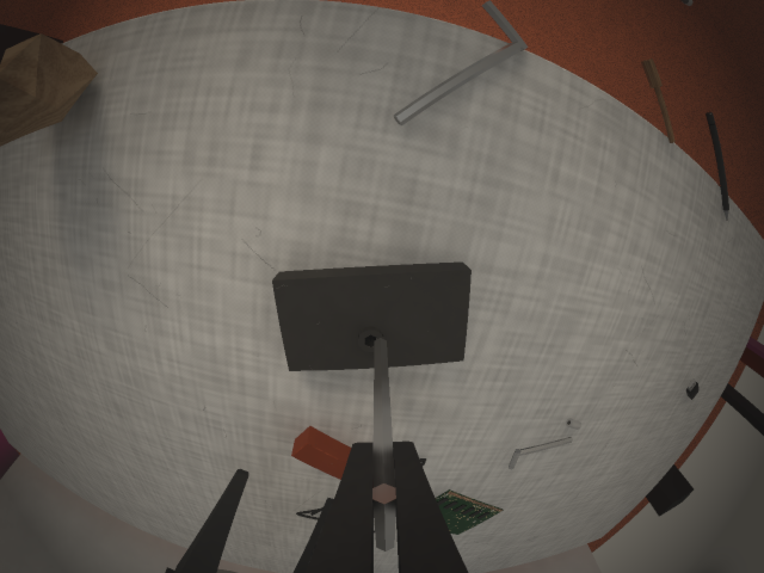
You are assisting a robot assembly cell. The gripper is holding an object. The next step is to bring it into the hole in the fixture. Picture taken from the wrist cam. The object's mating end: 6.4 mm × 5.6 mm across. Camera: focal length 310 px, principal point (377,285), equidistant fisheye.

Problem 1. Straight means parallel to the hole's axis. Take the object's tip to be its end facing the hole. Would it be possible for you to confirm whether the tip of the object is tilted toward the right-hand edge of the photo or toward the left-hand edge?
It is tilted toward the right-hand edge.

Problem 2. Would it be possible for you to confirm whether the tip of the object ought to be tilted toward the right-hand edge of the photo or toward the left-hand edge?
It ought to be tilted toward the left-hand edge.

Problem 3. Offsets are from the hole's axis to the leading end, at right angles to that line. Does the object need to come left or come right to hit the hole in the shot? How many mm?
Left, 4 mm

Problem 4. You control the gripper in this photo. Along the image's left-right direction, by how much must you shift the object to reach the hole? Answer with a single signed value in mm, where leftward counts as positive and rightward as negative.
+4 mm

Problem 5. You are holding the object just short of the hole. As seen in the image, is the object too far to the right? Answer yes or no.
Yes

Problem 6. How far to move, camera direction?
3 mm away from the camera.

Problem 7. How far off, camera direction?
3 mm too close to the camera.
